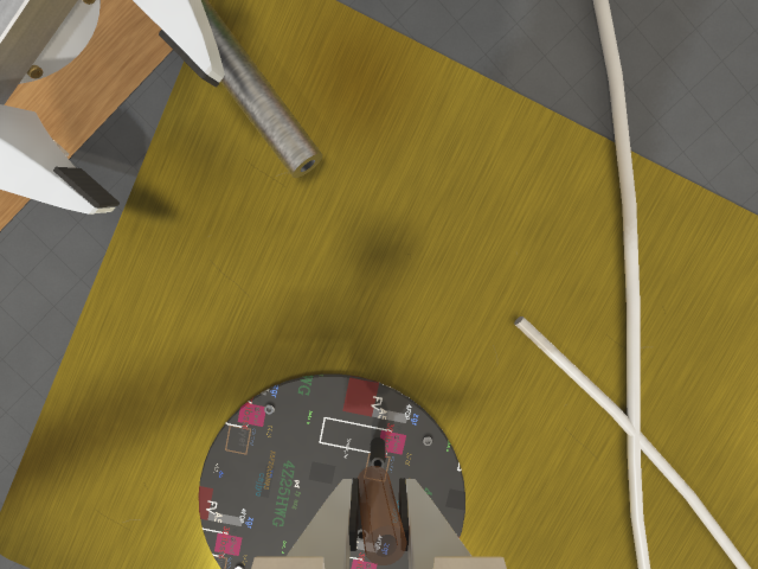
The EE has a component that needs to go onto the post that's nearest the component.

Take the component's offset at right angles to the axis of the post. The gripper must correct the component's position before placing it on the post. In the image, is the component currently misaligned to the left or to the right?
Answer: To the left
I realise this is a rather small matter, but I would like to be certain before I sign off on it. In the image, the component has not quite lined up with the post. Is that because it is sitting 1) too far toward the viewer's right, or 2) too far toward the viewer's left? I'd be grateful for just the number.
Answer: 2
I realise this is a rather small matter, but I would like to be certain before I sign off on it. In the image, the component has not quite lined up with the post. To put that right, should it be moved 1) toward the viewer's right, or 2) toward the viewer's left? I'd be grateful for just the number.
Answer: 1
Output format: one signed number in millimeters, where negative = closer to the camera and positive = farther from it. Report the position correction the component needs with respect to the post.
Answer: -1
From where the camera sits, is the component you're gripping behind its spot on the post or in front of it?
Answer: Behind
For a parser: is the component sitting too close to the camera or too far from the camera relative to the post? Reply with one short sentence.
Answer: It is too far from the camera.
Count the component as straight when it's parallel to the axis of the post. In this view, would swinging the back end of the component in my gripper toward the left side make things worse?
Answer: No
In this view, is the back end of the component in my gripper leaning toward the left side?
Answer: No
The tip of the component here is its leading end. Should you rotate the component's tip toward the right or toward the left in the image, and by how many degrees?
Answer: Toward the right, 8°
